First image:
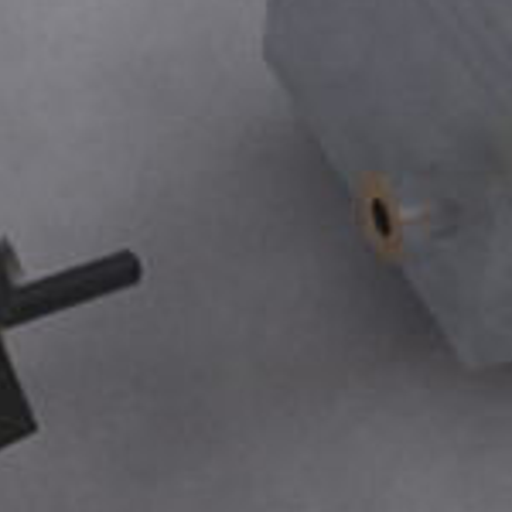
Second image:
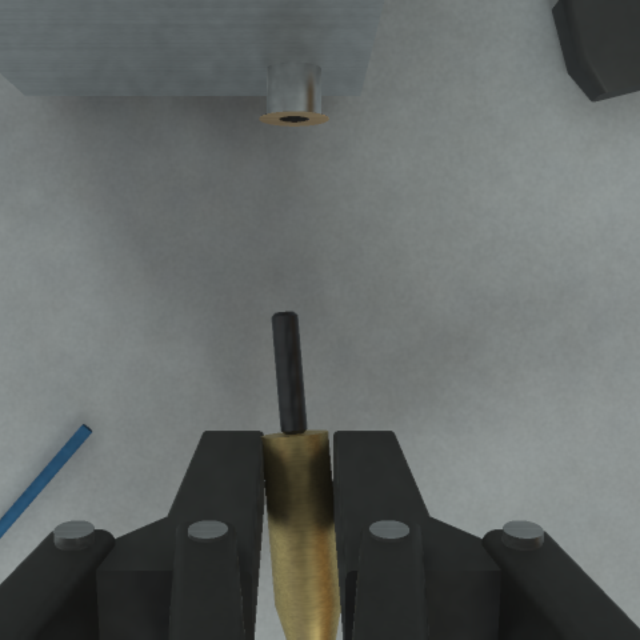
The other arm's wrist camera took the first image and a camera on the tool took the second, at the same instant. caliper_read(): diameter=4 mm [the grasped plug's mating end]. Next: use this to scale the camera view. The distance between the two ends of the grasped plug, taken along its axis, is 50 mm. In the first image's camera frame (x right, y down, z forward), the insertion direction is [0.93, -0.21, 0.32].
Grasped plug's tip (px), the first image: (136, 264)
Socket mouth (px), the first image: (381, 217)
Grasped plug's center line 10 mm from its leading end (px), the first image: (53, 293)
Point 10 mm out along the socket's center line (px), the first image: (300, 239)
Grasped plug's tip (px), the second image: (284, 312)
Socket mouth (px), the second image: (294, 118)
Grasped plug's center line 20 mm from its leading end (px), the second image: (295, 447)
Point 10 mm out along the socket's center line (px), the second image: (294, 185)
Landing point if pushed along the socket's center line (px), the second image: (284, 116)
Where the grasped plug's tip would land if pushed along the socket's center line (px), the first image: (377, 198)
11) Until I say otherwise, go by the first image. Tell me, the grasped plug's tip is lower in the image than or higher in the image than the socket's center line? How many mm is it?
Higher, 2.1 mm
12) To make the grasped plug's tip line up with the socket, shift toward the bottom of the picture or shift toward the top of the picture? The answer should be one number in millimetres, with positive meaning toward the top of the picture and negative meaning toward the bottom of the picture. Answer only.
-2.1
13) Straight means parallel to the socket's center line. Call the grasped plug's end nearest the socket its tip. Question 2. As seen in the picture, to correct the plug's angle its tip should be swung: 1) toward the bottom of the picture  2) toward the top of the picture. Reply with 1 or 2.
1
